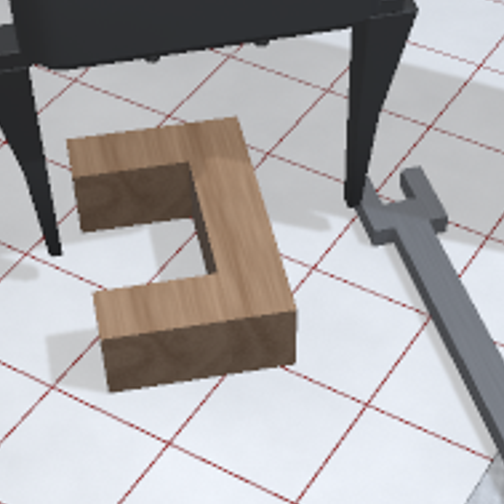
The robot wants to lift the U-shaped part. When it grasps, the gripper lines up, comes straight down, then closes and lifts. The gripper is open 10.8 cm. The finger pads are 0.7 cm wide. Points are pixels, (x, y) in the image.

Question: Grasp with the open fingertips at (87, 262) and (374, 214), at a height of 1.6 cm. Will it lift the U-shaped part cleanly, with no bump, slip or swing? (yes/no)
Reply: yes
